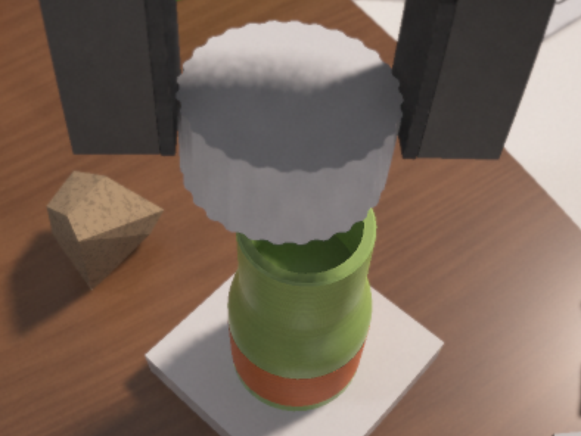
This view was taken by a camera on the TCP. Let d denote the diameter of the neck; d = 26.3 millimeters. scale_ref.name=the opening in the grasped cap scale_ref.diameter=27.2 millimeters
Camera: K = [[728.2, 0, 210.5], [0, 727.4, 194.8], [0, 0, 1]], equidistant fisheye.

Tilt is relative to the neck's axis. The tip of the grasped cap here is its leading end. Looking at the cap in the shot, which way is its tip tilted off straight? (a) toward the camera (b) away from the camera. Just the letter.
a

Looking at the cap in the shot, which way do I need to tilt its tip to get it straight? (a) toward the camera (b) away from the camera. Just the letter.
b

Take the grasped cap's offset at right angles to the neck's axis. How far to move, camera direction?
4.0 mm away from the camera.

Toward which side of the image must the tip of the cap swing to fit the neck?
Right

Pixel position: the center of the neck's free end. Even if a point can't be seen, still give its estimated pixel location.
(306,222)

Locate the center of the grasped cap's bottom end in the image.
(283,161)

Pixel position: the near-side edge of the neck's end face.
(303,282)

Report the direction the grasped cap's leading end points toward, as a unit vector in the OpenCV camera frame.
[0.01, 0.65, 0.76]

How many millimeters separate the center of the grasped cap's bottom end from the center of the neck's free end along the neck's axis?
23.2 mm

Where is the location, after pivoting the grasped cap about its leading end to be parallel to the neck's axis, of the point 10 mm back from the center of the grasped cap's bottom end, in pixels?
(284,118)

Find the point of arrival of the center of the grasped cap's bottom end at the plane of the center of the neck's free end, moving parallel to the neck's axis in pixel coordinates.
(282,239)
